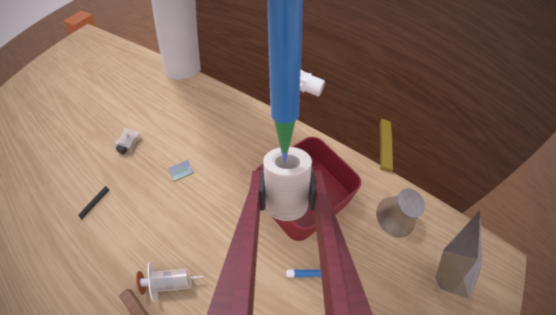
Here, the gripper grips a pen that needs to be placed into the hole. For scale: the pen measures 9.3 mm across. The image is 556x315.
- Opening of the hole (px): x=287, y=159
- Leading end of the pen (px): x=284, y=161
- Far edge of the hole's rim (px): x=287, y=152
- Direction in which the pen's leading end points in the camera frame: [0.00, 0.73, 0.69]

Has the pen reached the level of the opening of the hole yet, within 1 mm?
Yes
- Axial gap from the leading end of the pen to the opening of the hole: 0.000 m
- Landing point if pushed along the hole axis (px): x=284, y=161
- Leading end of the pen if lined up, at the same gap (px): x=287, y=159

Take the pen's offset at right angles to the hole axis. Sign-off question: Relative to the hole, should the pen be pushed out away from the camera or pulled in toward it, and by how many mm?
Out away from the camera, 1 mm

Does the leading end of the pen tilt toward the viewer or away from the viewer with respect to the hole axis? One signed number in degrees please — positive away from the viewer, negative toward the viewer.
7.5

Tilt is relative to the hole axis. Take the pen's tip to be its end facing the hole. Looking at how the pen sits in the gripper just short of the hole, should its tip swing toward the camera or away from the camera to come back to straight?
Its tip should swing 7.5° toward the camera.
